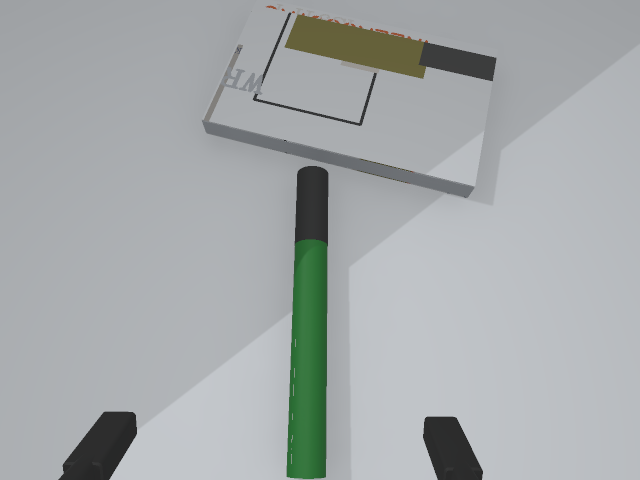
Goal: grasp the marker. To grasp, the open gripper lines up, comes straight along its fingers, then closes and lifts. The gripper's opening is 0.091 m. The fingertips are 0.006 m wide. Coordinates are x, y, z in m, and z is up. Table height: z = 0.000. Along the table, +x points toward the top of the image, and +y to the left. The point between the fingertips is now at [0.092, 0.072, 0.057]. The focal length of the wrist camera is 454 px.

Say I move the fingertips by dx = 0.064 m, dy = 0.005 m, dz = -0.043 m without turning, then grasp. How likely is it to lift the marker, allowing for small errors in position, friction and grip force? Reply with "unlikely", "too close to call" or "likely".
too close to call

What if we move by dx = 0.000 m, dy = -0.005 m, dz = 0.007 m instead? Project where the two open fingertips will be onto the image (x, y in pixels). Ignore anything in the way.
[145, 423] and [444, 427]

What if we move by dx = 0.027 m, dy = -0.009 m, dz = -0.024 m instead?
[193, 348] and [426, 352]

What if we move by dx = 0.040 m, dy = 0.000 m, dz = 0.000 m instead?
[154, 299] and [413, 303]

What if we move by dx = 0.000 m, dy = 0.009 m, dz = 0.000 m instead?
[108, 423] and [394, 427]
